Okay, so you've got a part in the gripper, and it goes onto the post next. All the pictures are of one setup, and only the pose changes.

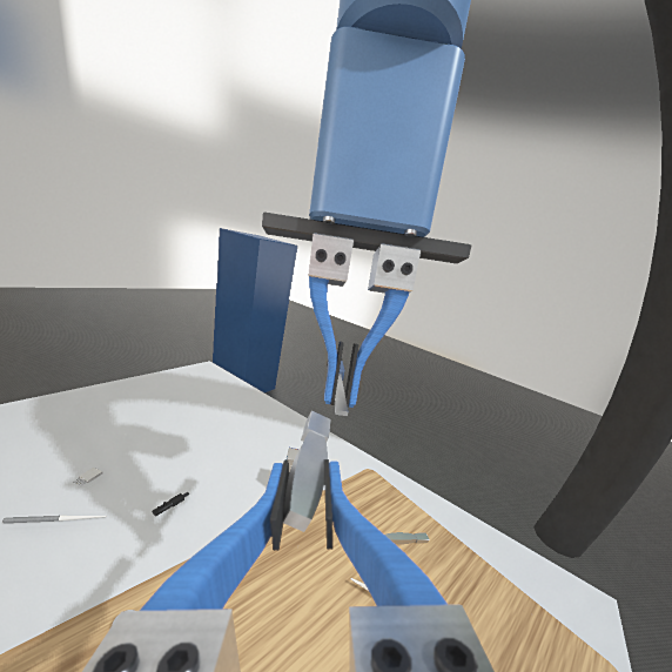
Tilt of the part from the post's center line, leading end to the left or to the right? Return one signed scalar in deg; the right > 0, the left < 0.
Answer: +5

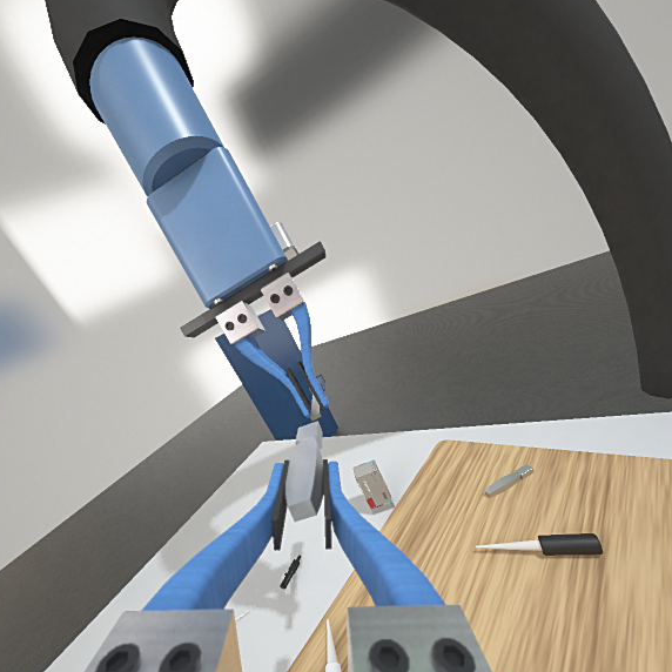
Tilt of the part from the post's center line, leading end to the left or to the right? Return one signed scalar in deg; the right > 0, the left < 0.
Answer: 0

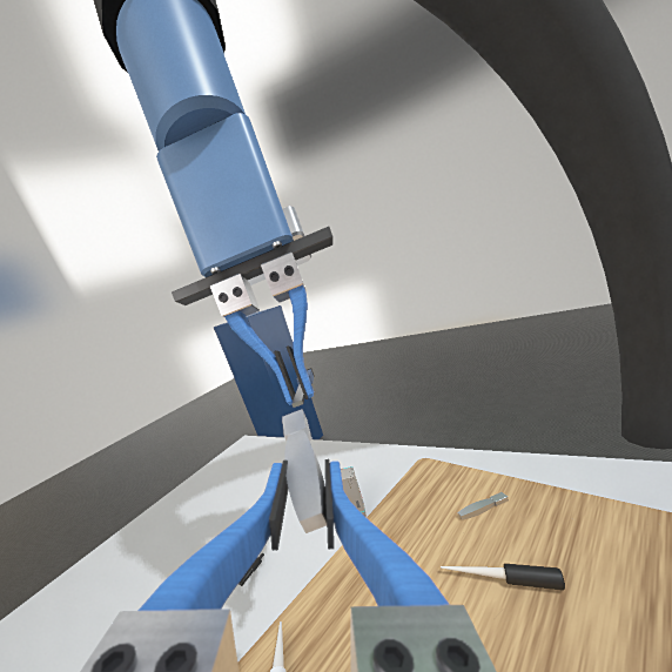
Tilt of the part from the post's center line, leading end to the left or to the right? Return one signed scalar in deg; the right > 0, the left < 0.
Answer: -13

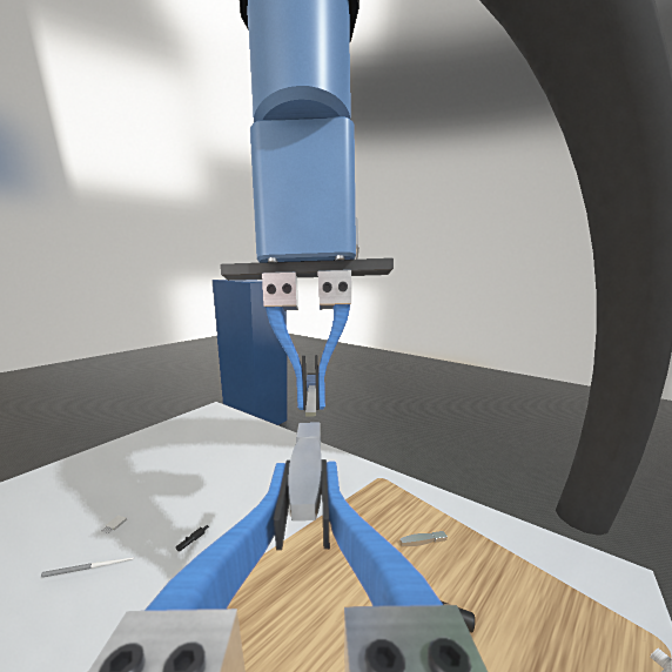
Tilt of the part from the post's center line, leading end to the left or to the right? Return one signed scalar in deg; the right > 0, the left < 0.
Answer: 0

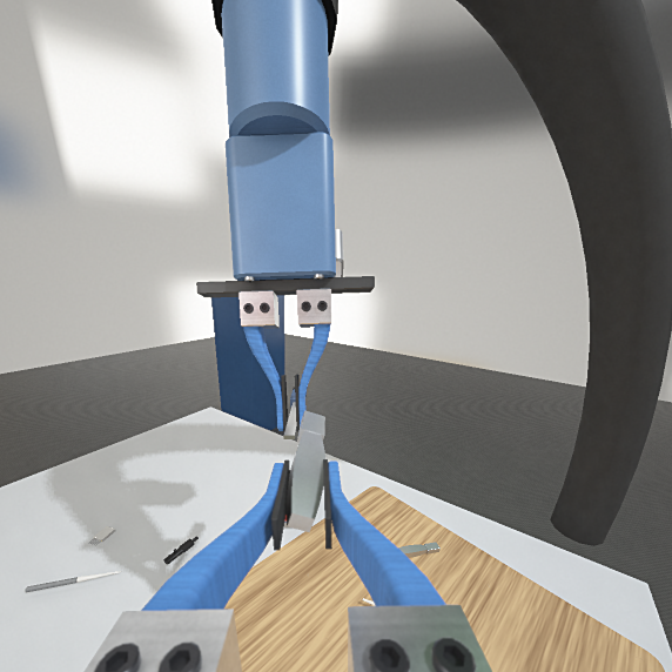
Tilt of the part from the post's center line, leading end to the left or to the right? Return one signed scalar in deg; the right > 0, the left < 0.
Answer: +1

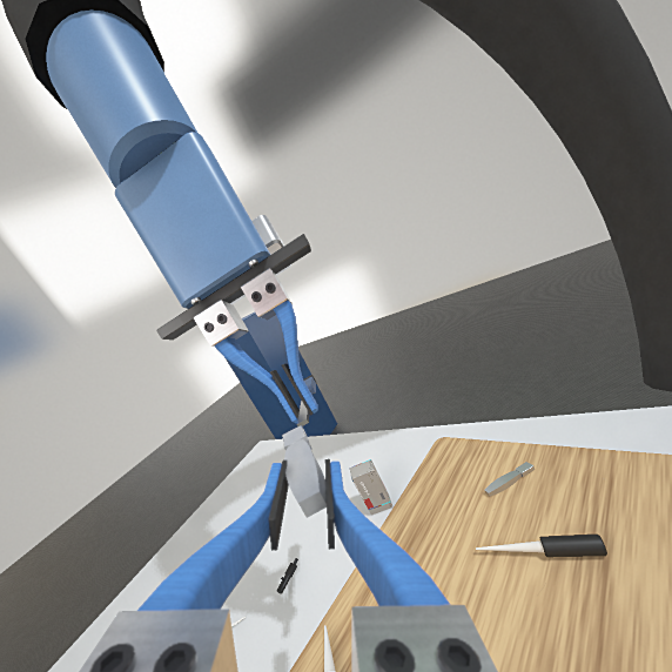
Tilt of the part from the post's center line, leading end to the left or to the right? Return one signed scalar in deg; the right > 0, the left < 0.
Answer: -8

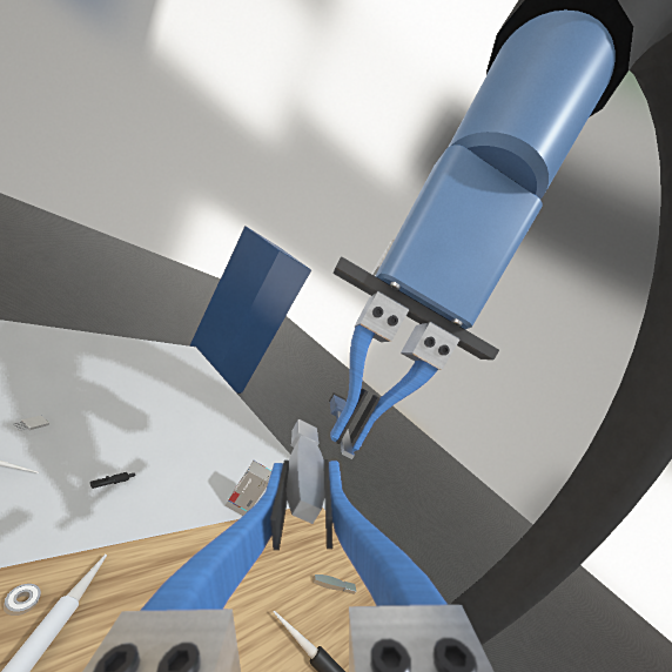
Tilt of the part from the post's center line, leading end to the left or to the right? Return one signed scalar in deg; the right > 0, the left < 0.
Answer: -3

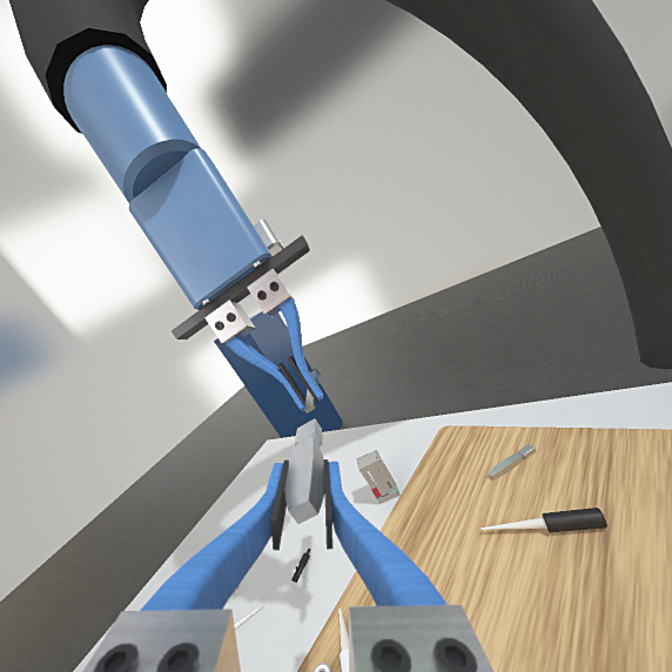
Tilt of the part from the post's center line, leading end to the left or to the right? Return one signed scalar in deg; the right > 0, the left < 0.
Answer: 0
